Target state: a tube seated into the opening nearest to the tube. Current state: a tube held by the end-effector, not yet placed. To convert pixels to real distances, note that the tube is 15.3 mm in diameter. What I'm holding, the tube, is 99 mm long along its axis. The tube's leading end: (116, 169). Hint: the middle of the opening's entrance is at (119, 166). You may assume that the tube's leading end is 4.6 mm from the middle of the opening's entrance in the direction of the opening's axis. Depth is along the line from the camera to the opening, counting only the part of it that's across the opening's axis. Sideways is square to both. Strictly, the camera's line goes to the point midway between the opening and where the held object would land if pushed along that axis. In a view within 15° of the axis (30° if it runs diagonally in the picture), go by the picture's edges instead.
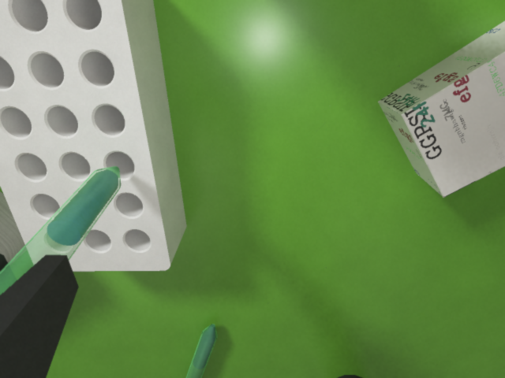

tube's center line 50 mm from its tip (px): (70, 225)
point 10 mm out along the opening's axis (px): (111, 172)
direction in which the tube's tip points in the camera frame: [0.00, -0.52, 0.85]
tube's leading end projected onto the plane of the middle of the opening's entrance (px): (119, 166)
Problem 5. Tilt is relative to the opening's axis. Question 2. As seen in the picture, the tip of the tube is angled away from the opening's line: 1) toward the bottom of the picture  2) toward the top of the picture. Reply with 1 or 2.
2
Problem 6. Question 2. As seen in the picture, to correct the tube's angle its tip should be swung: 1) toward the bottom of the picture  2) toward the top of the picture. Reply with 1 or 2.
1
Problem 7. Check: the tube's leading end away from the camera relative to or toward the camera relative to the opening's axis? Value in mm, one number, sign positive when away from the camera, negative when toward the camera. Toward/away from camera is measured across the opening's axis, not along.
0.0
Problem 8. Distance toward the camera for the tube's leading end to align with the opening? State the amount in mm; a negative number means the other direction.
0.0
